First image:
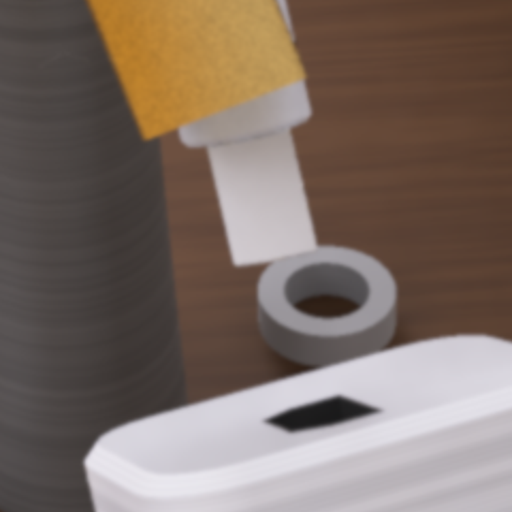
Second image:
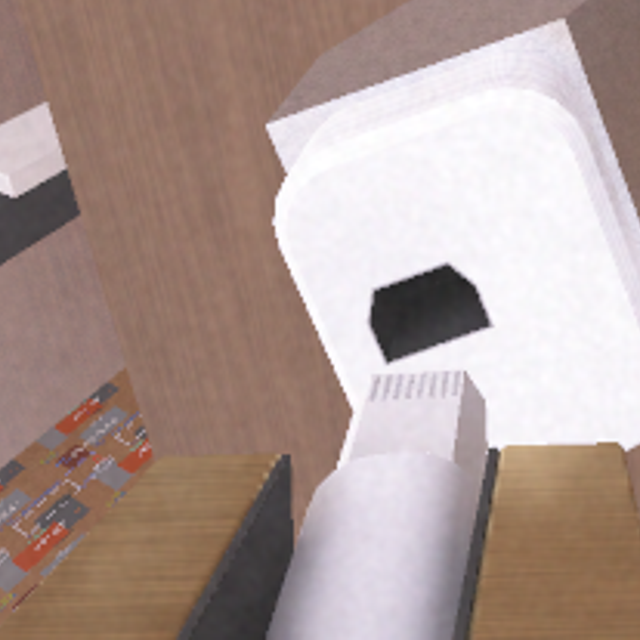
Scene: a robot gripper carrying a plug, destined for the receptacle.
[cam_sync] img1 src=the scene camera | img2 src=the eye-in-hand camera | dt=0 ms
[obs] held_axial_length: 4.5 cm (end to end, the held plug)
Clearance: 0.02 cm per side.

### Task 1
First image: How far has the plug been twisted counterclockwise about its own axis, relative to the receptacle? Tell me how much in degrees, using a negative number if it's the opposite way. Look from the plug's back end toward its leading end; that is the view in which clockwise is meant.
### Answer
-18.2
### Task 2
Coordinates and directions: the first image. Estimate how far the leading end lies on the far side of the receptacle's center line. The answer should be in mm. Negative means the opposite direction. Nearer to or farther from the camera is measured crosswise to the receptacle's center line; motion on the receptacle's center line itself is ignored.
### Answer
2
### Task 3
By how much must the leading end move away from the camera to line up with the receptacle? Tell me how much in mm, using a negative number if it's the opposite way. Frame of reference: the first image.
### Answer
-2
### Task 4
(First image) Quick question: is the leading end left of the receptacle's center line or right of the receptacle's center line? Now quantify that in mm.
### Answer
left, 1 mm
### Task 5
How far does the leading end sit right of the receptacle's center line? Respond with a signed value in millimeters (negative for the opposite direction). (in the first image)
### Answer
-1
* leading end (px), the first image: [275, 251]
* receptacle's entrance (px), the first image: [319, 415]
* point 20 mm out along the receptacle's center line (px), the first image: [276, 231]
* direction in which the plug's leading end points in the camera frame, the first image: [0.23, 0.97, 0.03]
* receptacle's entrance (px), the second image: [425, 310]
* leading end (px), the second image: [421, 410]
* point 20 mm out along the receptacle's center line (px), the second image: [396, 435]
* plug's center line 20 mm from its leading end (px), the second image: [385, 595]
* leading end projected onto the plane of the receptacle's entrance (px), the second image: [442, 305]
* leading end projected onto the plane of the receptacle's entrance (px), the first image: [312, 412]
